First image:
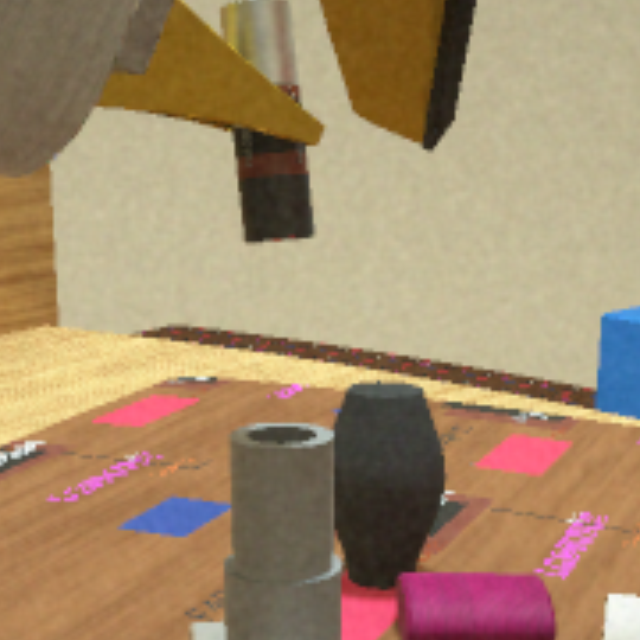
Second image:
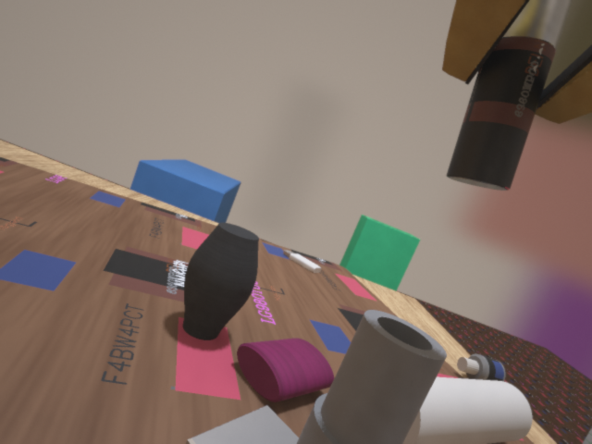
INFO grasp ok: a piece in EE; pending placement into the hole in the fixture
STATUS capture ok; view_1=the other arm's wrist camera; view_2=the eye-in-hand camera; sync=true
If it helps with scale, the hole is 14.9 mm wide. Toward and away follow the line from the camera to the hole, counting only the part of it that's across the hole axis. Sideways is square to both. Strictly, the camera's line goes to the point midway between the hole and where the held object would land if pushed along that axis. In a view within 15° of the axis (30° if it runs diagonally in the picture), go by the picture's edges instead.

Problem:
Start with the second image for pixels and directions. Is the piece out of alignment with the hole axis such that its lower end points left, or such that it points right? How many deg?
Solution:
Right, 8 deg

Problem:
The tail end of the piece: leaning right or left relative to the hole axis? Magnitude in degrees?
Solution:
Left, 8 deg
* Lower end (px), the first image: [279, 240]
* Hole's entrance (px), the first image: [281, 434]
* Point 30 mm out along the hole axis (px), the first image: [280, 295]
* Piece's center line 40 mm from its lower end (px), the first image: [259, 50]
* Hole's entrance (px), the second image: [404, 332]
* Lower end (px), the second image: [476, 183]
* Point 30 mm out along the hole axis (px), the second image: [455, 226]
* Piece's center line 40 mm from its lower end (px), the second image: [531, 12]
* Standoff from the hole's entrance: 41.4 mm
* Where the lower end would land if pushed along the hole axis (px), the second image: [404, 332]
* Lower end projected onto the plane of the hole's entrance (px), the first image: [281, 434]
